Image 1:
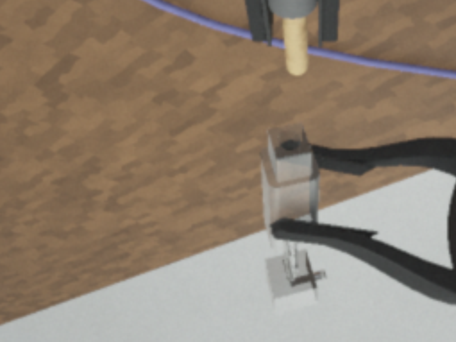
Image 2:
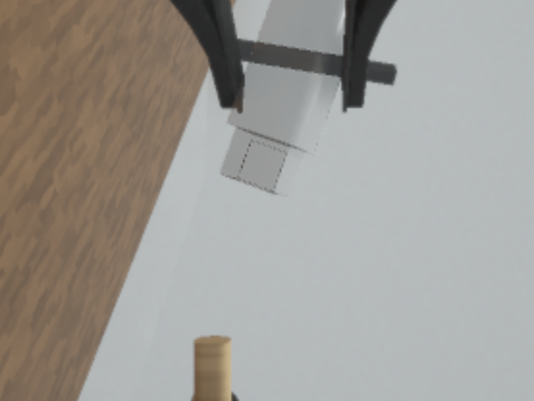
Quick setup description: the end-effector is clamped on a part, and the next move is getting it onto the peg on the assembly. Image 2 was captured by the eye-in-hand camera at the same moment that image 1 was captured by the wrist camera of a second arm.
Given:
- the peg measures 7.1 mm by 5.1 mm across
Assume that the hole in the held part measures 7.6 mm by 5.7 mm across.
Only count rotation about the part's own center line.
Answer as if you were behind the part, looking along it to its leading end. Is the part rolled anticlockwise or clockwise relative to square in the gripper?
clockwise
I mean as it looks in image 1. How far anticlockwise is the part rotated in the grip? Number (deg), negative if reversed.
16
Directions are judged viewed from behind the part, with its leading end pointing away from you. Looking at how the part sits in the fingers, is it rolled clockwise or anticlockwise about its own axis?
clockwise
